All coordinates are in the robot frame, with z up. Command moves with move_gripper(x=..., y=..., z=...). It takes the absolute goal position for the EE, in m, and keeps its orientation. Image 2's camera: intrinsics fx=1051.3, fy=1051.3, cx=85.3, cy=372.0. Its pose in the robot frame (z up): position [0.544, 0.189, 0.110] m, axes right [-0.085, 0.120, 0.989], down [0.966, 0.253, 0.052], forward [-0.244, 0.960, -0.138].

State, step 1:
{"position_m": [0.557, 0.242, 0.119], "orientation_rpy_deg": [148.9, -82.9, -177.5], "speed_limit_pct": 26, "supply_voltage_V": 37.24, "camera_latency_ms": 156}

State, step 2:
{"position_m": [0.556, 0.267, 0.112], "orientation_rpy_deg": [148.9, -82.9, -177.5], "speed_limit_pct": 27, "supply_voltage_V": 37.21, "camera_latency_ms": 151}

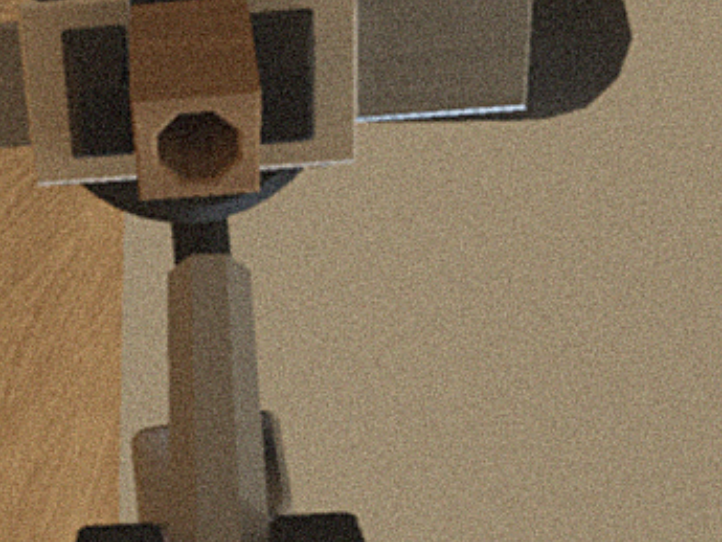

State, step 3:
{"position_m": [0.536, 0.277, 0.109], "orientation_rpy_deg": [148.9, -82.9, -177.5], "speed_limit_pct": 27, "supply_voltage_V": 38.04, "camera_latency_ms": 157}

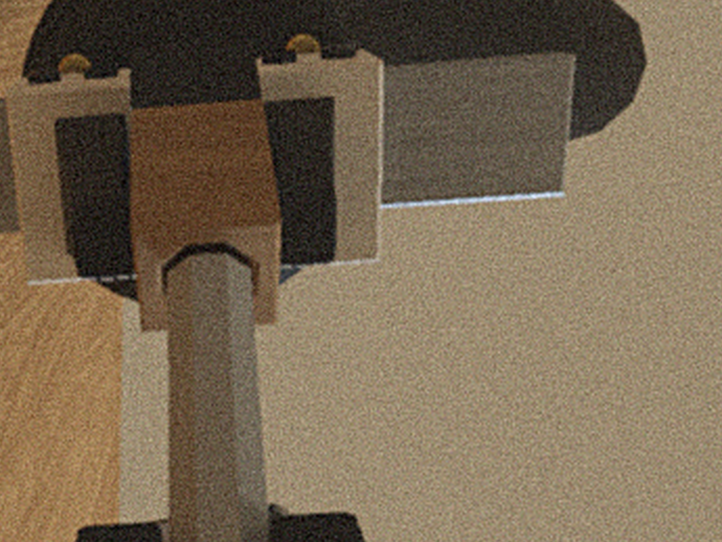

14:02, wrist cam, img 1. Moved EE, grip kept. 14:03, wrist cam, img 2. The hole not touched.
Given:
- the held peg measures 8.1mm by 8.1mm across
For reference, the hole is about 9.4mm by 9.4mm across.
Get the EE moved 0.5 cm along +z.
move_gripper(x=0.536, y=0.277, z=0.114)
